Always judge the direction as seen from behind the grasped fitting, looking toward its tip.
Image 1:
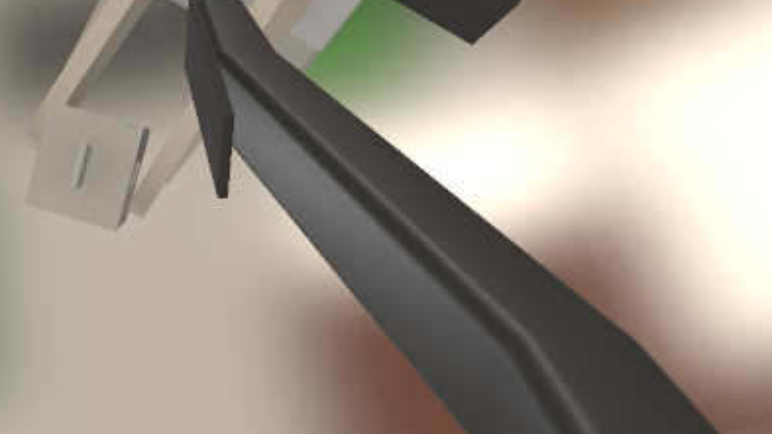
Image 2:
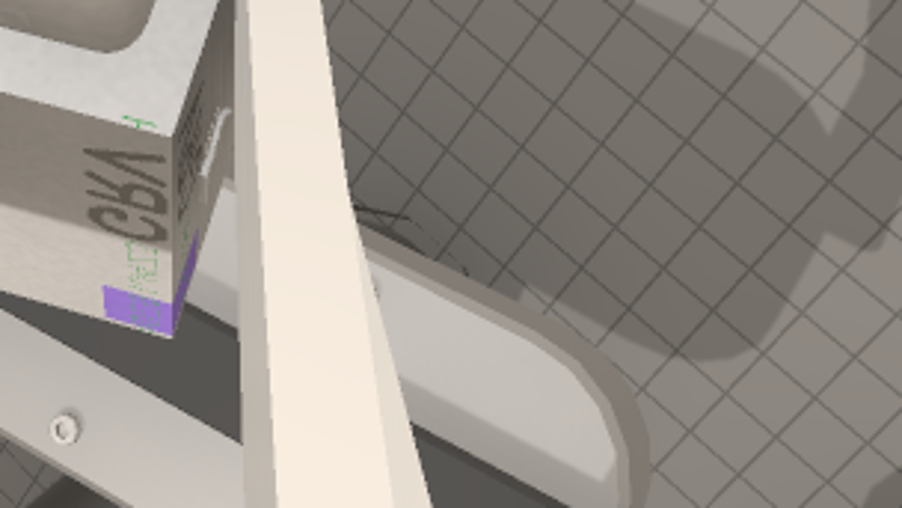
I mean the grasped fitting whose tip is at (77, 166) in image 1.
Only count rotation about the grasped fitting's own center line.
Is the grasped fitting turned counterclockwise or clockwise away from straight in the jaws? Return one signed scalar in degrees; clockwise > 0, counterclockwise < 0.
+17
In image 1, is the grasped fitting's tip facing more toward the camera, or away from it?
toward
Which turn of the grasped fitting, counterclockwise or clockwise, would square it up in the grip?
counterclockwise
